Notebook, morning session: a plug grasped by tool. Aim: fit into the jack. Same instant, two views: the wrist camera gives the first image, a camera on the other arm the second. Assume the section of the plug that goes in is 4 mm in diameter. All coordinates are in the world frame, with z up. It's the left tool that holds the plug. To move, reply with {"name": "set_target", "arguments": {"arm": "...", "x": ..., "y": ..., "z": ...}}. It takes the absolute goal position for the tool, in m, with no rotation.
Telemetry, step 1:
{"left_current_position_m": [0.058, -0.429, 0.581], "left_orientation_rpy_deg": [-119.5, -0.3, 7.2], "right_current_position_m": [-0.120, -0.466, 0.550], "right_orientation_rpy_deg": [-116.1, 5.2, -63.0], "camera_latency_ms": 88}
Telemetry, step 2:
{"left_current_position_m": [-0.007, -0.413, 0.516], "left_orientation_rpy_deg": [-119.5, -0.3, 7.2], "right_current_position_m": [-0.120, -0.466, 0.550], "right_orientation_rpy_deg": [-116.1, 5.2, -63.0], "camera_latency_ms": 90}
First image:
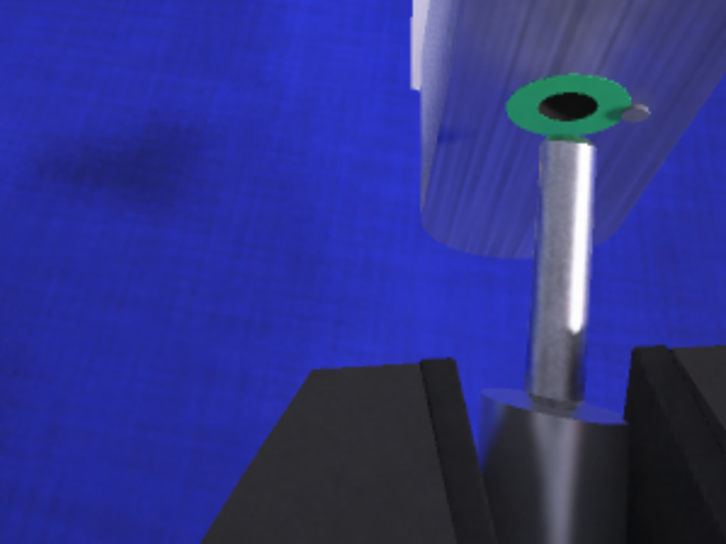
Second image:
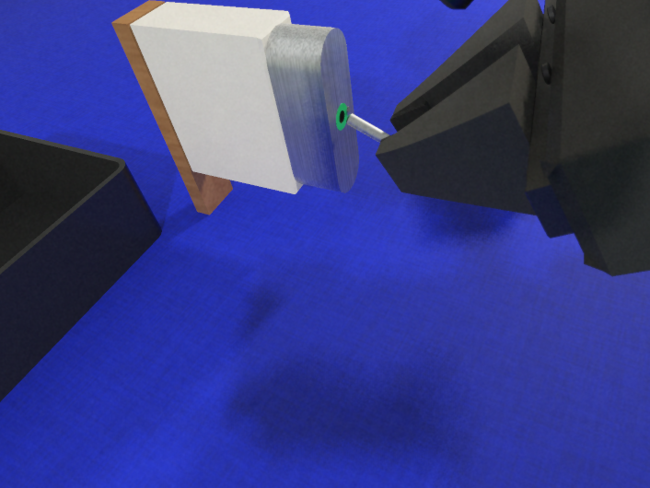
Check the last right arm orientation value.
[-116.1, 5.2, -63.0]
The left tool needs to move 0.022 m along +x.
{"name": "set_target", "arguments": {"arm": "left", "x": 0.015, "y": -0.413, "z": 0.516}}
